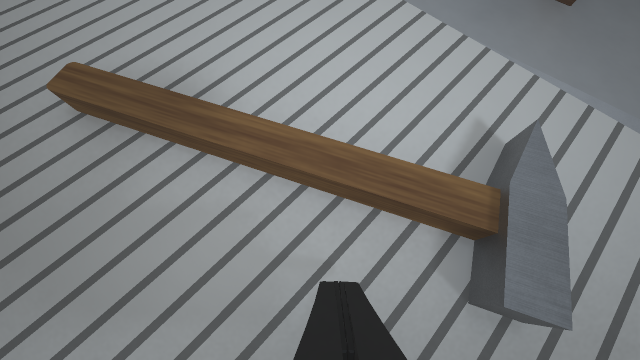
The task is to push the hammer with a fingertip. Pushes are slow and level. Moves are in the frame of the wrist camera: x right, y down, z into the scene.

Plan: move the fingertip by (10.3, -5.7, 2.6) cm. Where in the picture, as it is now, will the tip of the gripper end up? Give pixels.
(526, 158)

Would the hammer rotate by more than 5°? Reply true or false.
true

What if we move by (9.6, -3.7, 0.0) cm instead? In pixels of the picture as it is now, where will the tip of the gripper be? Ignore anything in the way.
(559, 200)
